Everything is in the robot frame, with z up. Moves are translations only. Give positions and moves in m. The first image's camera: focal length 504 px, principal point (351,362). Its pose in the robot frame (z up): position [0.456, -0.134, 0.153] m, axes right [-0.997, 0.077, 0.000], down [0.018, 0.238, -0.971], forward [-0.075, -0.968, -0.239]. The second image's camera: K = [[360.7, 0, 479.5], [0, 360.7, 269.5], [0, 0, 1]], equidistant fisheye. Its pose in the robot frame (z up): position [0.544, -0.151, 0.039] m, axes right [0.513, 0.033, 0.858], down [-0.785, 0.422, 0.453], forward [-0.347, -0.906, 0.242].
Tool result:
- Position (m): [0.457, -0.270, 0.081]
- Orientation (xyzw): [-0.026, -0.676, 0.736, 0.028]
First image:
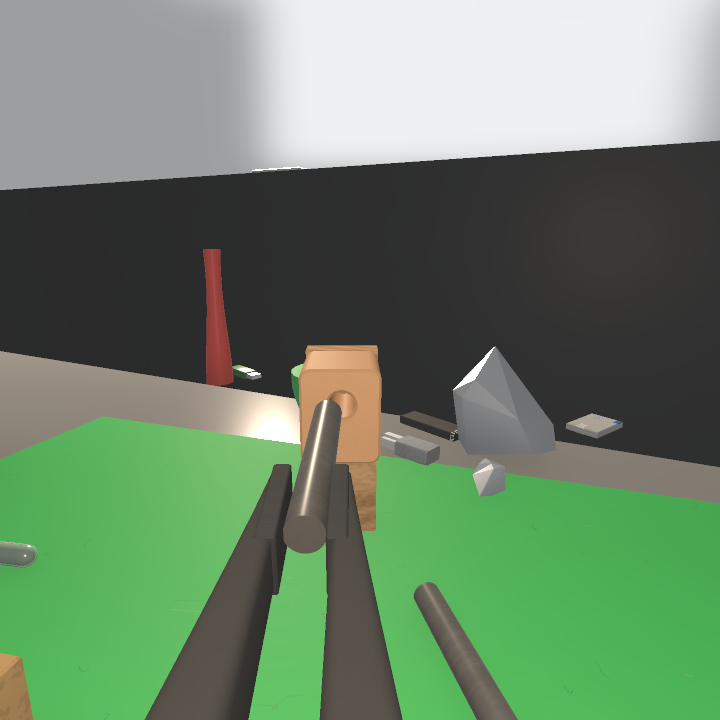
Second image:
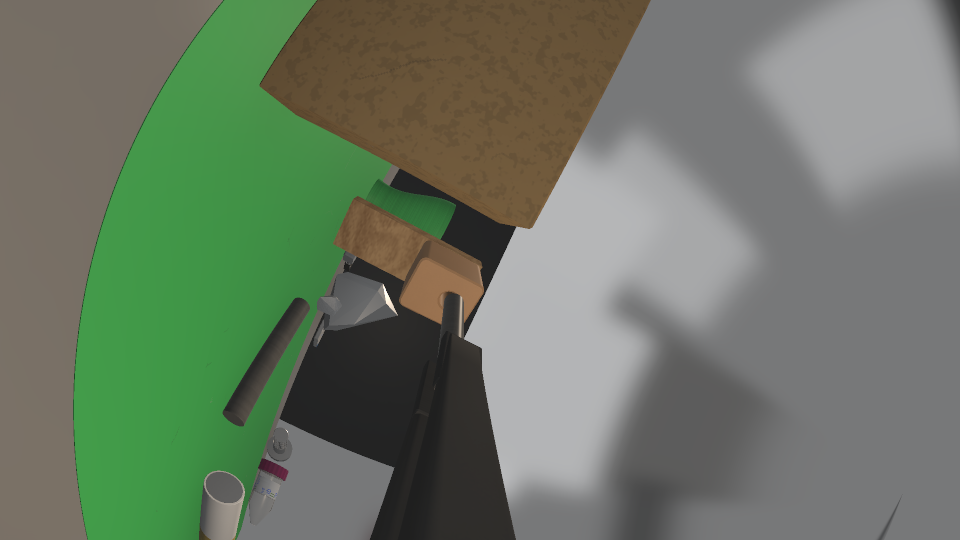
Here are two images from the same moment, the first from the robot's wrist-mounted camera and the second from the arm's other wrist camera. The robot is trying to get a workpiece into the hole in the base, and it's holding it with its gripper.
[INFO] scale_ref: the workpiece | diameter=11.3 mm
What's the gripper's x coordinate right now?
0.457 m

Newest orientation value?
[-0.026, -0.676, 0.736, 0.028]

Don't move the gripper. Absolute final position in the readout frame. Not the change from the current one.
[0.457, -0.270, 0.081]
